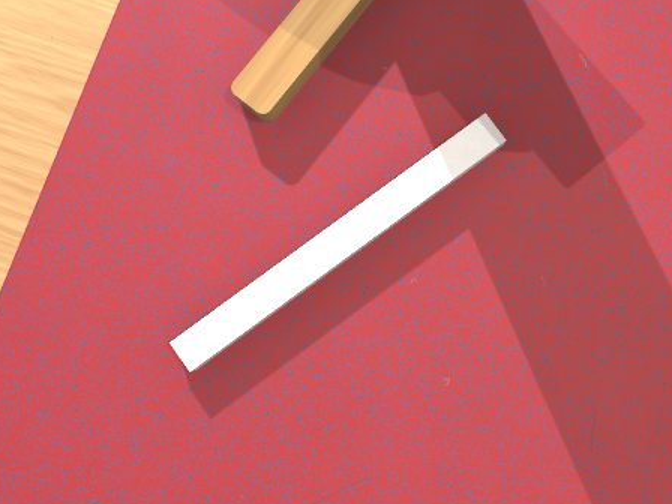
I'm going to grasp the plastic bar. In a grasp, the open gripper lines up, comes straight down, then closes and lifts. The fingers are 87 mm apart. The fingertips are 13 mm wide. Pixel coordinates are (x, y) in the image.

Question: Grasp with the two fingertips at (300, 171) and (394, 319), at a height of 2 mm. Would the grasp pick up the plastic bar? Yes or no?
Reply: Yes
